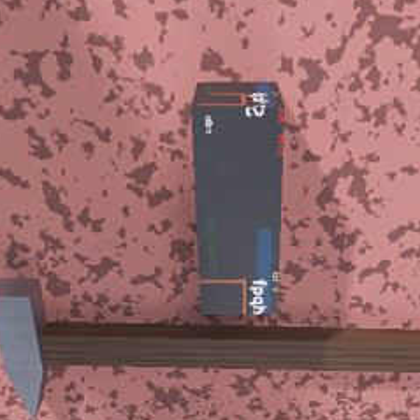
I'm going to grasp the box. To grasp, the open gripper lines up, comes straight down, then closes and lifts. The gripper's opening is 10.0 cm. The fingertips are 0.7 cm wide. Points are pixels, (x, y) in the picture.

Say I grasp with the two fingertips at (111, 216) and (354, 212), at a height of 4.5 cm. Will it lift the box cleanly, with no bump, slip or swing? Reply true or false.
true
